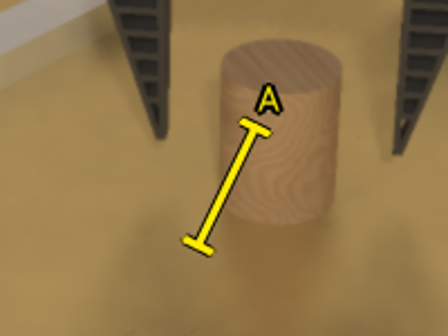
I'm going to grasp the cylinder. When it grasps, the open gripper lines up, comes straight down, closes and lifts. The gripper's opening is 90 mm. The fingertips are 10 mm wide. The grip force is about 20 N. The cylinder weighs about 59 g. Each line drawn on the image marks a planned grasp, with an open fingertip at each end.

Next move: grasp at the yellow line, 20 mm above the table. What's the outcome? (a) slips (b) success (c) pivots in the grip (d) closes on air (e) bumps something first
e
